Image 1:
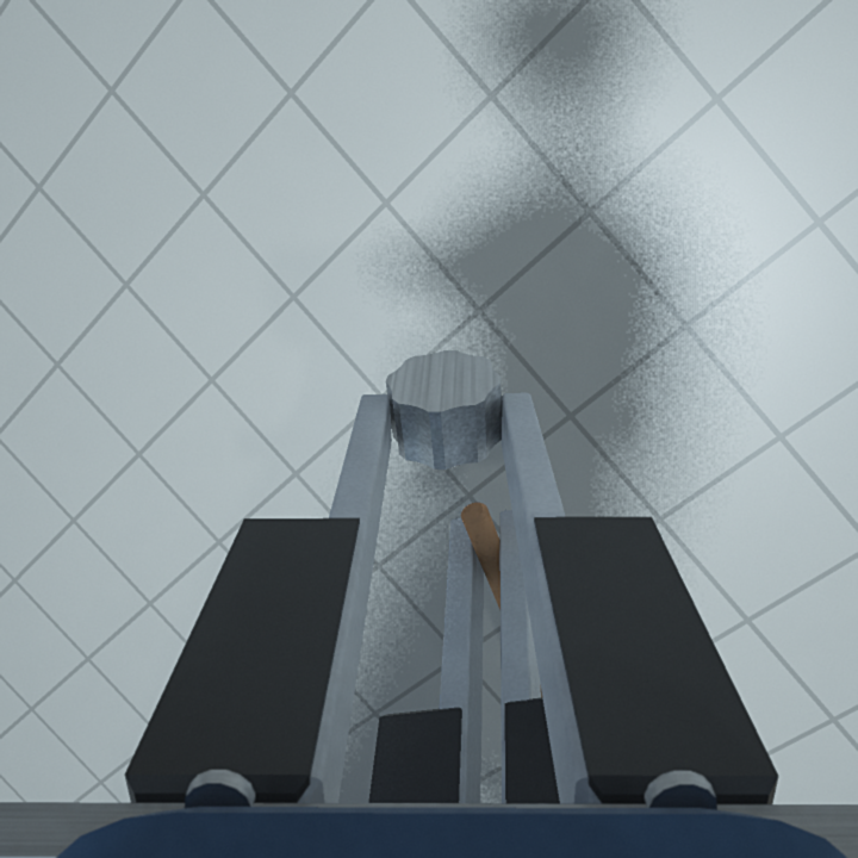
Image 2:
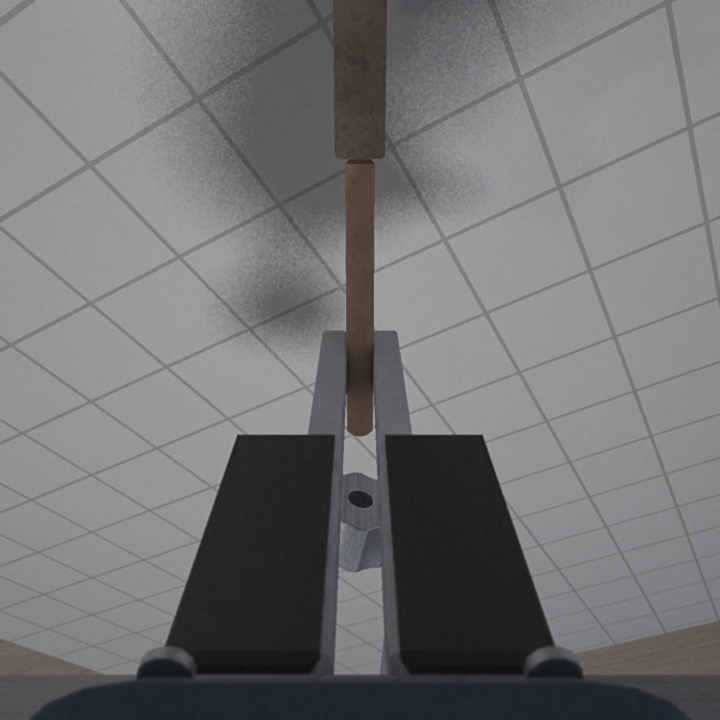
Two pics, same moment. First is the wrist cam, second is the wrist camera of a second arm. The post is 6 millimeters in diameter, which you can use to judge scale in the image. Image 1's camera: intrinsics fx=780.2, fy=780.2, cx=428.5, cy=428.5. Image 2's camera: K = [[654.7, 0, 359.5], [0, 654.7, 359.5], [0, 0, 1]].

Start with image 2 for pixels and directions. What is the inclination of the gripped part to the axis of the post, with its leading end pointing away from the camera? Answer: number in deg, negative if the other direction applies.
-7.5

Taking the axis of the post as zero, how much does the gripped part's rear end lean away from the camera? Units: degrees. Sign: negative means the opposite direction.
7.5

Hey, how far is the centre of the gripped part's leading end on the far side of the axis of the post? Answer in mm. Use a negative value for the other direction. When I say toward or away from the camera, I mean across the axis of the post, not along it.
3.1

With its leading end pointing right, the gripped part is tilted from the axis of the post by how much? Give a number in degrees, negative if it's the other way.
12.1
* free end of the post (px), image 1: (473, 510)
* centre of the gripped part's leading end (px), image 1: (447, 436)
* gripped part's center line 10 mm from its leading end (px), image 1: (444, 393)
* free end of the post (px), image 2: (359, 432)
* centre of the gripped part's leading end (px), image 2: (360, 499)
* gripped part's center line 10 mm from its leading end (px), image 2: (352, 530)
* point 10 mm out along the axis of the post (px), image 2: (359, 471)
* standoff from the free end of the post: 19.3 mm
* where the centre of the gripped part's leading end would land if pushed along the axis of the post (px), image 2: (360, 426)
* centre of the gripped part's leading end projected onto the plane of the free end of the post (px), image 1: (472, 499)
